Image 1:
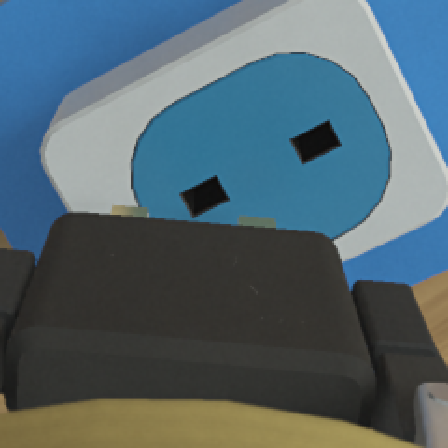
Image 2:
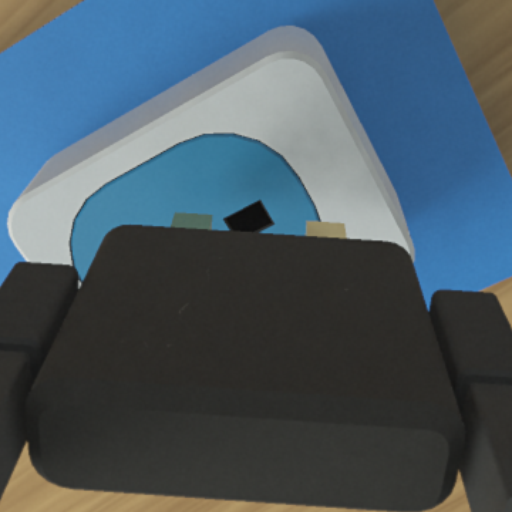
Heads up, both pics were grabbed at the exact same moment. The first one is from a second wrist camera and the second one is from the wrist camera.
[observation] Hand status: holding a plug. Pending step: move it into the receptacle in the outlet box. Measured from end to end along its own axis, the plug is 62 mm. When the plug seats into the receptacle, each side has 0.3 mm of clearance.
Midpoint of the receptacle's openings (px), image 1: (259, 170)
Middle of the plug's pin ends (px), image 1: (192, 221)
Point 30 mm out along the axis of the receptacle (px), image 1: (268, 231)
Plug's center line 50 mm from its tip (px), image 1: (188, 355)
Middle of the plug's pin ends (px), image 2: (258, 227)
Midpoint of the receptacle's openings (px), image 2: (195, 248)
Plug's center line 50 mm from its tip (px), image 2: (246, 395)
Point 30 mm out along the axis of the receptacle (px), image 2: (176, 331)
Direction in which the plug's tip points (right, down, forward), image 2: [0.05, -0.48, 0.88]
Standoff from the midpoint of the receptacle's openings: 0.007 m
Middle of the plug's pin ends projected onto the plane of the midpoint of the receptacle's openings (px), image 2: (260, 211)
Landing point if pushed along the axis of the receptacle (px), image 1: (193, 206)
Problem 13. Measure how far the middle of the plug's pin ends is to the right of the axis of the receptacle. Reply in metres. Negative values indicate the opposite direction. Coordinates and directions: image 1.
-0.012
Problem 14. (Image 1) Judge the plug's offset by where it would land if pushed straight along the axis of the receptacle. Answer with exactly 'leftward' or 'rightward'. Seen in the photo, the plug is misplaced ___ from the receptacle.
leftward
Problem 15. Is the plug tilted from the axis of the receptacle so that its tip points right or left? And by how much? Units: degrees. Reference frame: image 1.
0°
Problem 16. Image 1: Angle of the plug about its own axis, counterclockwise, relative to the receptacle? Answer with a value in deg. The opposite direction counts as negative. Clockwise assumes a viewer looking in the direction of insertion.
-33
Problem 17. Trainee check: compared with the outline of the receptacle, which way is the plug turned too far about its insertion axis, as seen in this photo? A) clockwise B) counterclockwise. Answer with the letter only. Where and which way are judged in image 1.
A
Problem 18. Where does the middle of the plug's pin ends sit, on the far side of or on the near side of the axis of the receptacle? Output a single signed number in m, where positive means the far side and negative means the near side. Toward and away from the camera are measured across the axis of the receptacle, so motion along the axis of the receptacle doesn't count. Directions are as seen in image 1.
0.006
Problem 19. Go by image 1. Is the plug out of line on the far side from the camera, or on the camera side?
On the far side from the camera, 6 mm.
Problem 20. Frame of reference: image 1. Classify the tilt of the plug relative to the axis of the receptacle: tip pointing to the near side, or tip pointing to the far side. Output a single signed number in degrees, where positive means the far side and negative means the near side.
0
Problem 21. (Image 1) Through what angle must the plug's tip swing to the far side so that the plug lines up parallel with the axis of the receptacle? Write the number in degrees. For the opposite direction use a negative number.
0
